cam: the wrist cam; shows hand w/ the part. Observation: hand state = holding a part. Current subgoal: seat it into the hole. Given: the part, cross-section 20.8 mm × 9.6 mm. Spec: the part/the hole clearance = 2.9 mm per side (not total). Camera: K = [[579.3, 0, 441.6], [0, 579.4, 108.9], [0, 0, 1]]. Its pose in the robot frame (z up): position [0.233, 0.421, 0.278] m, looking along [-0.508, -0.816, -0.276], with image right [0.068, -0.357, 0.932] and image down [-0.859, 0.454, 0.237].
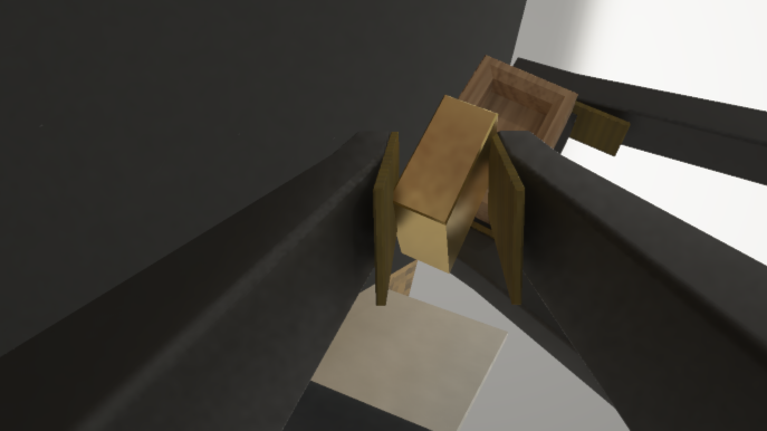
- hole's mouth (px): (498,129)
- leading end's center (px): (448,214)
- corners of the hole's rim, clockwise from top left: (493,73), (553,99), (504,193), (440,161)
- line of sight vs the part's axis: 22°
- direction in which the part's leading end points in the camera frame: [0.03, 0.53, 0.85]
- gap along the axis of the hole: 0.68 cm
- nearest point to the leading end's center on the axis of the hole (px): (501,113)
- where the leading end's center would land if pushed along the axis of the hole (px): (448,227)
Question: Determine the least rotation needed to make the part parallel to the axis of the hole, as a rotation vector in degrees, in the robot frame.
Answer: [1, -1, -1]
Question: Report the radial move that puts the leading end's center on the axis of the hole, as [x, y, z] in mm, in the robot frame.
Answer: [11.3, -22.7, 2.8]
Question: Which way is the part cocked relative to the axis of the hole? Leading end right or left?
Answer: right
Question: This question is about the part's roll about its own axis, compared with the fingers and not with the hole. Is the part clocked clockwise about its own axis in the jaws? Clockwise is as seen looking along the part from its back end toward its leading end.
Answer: yes
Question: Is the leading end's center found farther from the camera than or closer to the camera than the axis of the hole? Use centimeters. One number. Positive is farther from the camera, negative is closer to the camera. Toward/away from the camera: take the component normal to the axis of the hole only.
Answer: -2.41
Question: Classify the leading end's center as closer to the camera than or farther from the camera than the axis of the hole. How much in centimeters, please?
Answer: 2.41 cm closer
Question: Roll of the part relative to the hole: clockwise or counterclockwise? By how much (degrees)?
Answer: 4° counterclockwise
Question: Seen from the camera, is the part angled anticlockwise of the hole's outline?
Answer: Yes
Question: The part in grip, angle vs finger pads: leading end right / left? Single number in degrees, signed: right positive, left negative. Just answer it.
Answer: 2
